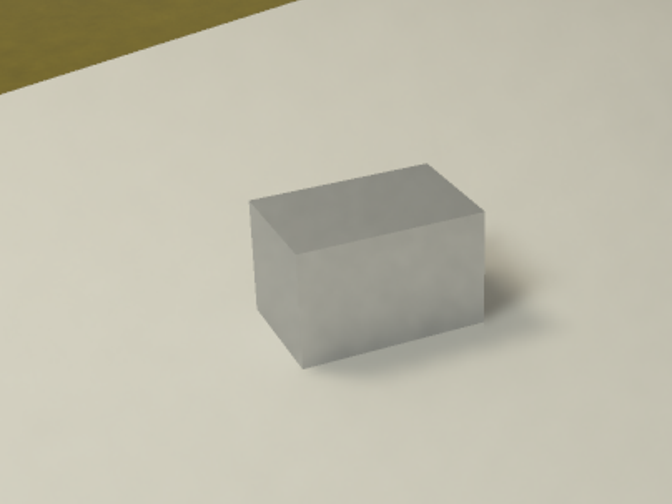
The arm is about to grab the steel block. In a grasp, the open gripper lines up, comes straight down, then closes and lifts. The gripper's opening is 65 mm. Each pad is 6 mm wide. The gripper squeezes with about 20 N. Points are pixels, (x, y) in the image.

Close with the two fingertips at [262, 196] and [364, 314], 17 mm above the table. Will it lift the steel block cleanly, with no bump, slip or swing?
Yes
